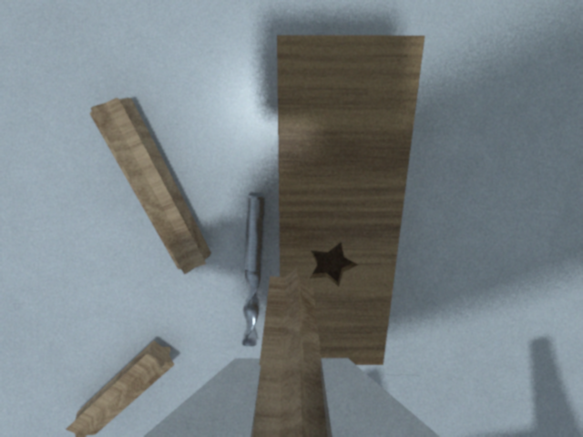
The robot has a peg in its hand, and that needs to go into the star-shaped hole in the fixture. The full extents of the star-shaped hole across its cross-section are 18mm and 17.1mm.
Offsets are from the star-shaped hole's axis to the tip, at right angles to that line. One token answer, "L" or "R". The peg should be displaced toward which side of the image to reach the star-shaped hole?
R

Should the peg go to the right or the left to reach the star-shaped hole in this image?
The right

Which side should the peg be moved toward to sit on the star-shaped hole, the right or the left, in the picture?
right
